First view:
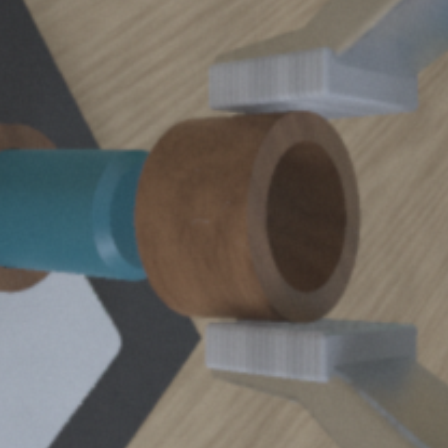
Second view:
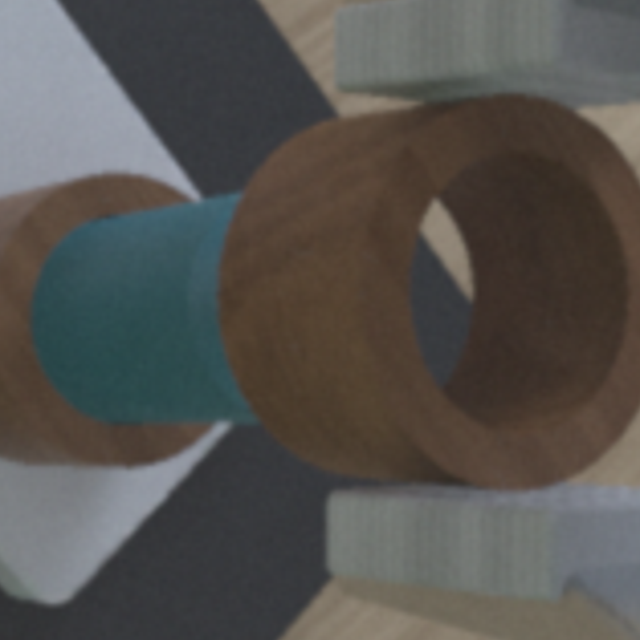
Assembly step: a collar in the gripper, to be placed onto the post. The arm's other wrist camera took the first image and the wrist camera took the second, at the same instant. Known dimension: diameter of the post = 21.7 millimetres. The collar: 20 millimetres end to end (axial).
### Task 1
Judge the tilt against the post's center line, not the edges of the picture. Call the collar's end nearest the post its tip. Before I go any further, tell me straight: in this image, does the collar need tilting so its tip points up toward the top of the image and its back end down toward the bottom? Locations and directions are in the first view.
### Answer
Yes
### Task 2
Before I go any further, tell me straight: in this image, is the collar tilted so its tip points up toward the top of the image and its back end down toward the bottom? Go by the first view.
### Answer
No
